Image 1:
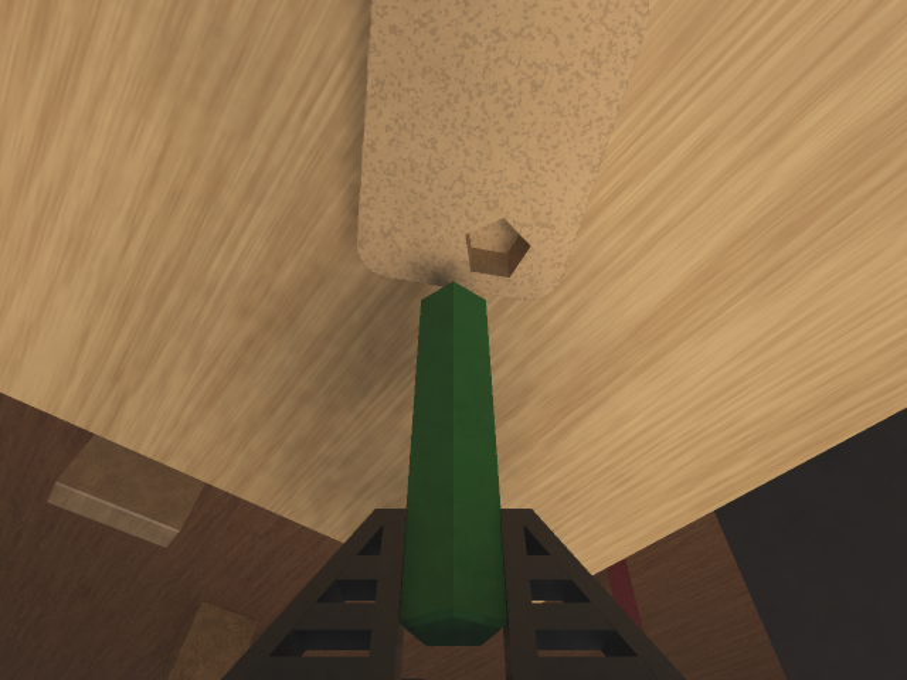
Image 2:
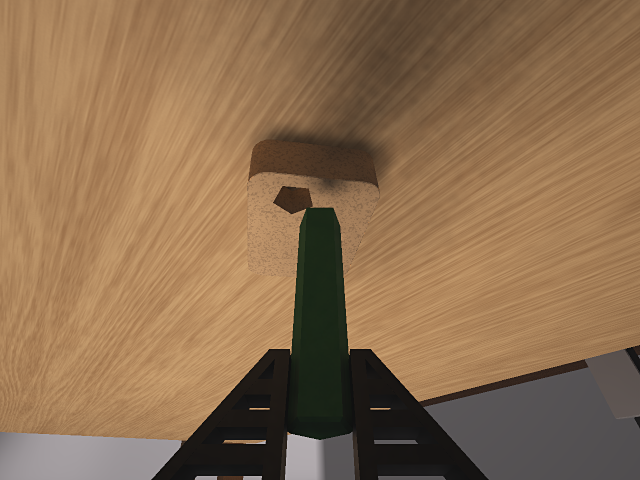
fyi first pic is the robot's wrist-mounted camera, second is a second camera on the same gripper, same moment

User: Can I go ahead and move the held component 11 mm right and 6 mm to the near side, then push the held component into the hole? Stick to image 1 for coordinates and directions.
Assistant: No. Tilt the held component's tail end 2 deg left and 8 deg to the near side, pivoting on its leading end. Turn it 9 deg clockwise, as seen from its tail end. Then make that move, and slide it straight in.
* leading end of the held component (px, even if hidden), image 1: x=453, y=305
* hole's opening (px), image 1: x=495, y=250
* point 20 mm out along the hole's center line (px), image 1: x=498, y=289
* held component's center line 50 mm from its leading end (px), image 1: x=453, y=495
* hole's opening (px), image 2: x=293, y=199
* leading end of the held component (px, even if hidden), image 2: x=320, y=219
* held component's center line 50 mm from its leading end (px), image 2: x=320, y=342
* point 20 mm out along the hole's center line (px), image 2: x=293, y=237
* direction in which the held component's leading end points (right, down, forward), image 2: [0.00, -0.70, 0.72]
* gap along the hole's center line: 17 mm
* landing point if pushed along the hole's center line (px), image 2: x=318, y=188
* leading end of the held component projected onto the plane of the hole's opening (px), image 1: x=455, y=271

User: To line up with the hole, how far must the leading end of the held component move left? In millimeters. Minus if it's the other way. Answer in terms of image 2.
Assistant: 10

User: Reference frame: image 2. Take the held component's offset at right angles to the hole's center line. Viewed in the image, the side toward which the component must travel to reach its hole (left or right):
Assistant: Left
